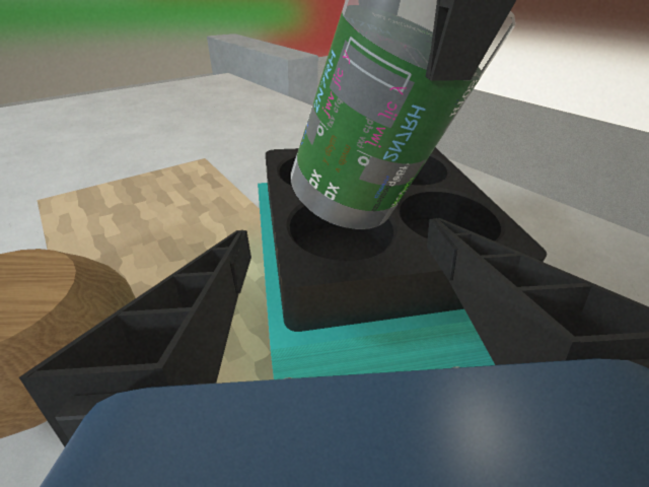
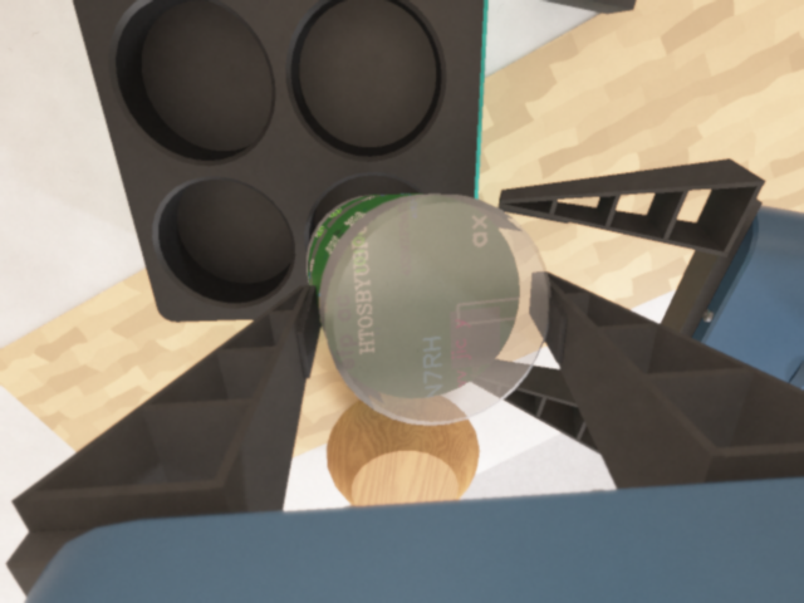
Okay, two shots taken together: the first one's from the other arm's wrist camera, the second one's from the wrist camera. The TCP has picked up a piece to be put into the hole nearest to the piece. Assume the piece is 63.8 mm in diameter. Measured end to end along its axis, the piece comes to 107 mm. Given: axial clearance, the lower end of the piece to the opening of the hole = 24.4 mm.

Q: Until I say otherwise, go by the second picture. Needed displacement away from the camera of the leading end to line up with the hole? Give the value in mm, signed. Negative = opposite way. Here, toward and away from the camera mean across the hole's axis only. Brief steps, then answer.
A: The second picture: leading end at (374, 263), hole at (374, 242)
The first picture: leading end at (341, 191), hole at (341, 223)
Let g be the gap along the axis, d the offset away from the second picture's camera, and s the offset to the right in the second picture
s ≈ 0.7 mm
In the second picture it looks 10.2 mm out along the axis: 0.34 g + 0.94 d = 10.2
In the first picture it looks 19.1 mm out along the axis: 0.81 g - 0.12 d - 0.57 s = 19.1
Solving: g = 24.4 mm, d = 2.0 mm
So: -2.0
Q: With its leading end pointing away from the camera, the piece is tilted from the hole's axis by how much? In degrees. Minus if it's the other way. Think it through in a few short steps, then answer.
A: Leading end at (374, 263)
50 mm back along its center line: (398, 281)
If it were straight, that would be at (373, 314)
The difference has a component of 30.8 px toward the camera
At about 2.37 px/mm, that's 30.8 / 2.37 = 13.0 mm
Its rear end leans asin(13.0 / 50) = 15° that way, so its leading end points away from the camera
So: 15
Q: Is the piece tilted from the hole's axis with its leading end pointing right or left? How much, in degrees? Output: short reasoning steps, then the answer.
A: Leading end at (374, 263)
50 mm back along its center line: (398, 281)
If it were straight, that would be at (373, 314)
The difference has a component of 23.8 px right
At about 2.64 px/mm, that's 23.8 / 2.64 = 9.0 mm
Its rear end leans asin(9.0 / 50) = 10° that way, so its leading end points left
So: left, 10°
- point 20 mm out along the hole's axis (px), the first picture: (344, 197)
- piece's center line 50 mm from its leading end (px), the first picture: (377, 116)
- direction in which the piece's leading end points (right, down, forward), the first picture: [-0.31, 0.64, 0.71]
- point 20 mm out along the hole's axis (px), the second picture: (373, 256)
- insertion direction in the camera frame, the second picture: [-0.04, -0.45, 0.89]
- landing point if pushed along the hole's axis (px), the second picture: (375, 245)
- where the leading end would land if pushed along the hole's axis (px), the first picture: (339, 224)
